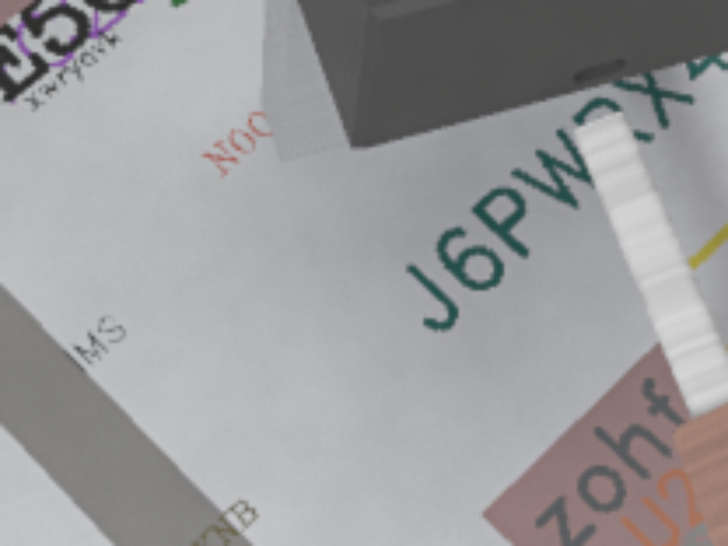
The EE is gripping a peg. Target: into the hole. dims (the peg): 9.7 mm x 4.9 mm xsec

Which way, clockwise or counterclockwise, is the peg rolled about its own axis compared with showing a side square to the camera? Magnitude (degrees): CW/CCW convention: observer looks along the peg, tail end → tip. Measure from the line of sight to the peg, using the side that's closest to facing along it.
Unclear from this view: somewhere between 28° clockwise and 2° counterclockwise. A closer look or another angle would help.
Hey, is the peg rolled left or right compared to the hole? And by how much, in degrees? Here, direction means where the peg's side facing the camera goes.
Hard to tell from this view: probably between 31° left and 1° left. I'd look again from closer, or from another side.
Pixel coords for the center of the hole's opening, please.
(599, 71)
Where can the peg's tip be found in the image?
(598, 123)
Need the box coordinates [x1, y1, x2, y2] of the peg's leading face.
[573, 111, 624, 135]
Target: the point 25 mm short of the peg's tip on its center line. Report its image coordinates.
(651, 246)
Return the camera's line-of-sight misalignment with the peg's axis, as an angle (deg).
68
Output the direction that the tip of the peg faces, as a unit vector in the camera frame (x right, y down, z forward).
[-0.29, -0.85, 0.43]
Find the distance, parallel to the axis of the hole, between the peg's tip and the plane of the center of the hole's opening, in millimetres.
9.2 mm
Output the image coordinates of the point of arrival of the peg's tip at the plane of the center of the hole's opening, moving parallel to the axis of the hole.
(580, 80)
